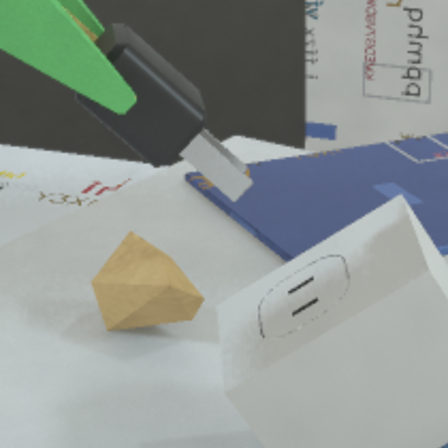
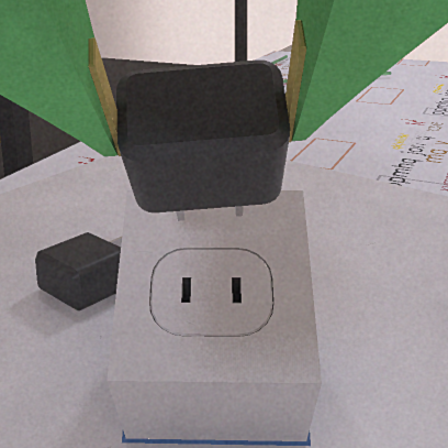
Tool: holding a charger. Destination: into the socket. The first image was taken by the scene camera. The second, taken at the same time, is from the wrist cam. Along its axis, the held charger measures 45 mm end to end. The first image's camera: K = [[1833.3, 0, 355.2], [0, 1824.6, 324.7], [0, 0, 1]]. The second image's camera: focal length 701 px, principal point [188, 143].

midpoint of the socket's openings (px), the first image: [303, 296]
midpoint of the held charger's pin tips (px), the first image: [241, 184]
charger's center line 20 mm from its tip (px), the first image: [177, 128]
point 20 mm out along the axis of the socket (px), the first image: [258, 231]
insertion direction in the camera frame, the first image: [0.52, 0.75, 0.41]
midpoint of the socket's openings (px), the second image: [211, 290]
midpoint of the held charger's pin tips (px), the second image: [209, 205]
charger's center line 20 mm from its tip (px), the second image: [206, 167]
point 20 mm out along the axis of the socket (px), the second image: [209, 247]
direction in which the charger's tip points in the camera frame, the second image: [0.06, 0.45, 0.89]
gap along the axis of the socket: 32 mm
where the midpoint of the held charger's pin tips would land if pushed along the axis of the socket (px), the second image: [211, 279]
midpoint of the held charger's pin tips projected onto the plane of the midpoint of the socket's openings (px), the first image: [314, 289]
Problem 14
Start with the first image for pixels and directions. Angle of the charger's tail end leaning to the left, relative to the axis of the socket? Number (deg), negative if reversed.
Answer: +14
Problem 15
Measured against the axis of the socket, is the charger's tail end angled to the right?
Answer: no
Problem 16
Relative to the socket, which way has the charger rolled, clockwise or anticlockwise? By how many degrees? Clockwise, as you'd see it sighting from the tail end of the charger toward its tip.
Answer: anticlockwise, 5 degrees
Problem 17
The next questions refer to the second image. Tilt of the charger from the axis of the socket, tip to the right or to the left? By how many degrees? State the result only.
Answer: right, 1 degree
